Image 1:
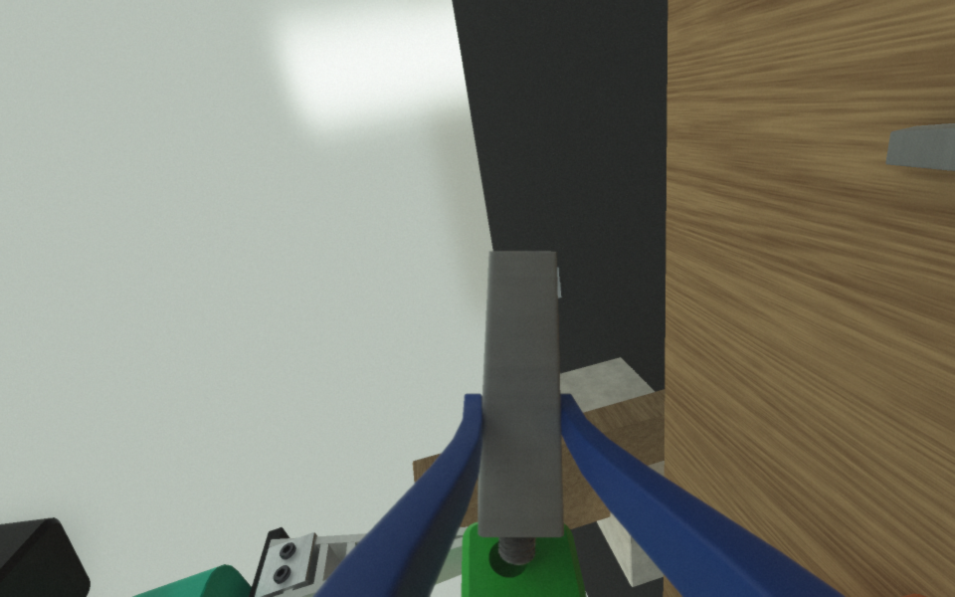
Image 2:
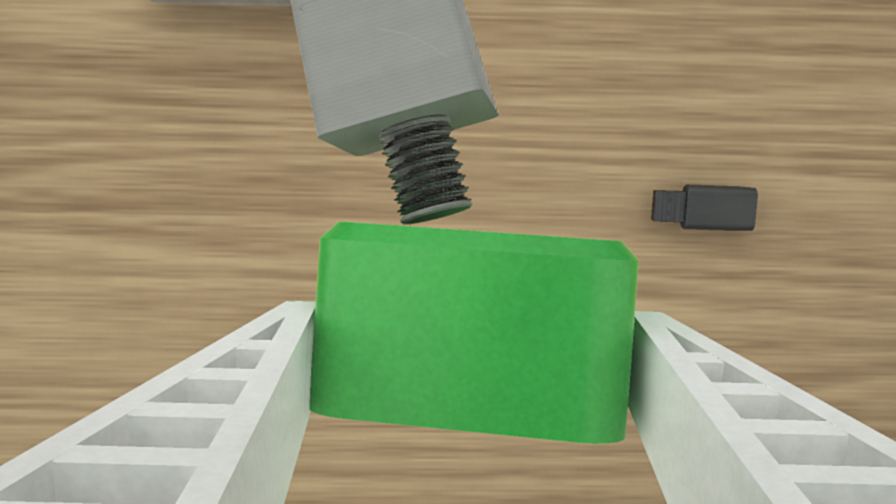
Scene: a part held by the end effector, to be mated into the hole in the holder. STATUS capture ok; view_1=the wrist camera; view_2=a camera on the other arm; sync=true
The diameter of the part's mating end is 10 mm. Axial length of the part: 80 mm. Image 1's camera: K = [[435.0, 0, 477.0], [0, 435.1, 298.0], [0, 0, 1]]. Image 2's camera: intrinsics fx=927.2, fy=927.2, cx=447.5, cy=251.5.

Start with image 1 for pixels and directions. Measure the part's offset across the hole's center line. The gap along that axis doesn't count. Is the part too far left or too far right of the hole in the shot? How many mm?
Right, 2.3 mm
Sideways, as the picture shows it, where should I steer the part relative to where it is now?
Further left
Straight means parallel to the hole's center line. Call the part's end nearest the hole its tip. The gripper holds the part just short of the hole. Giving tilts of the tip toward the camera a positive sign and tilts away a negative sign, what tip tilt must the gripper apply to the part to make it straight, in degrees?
-19.0°
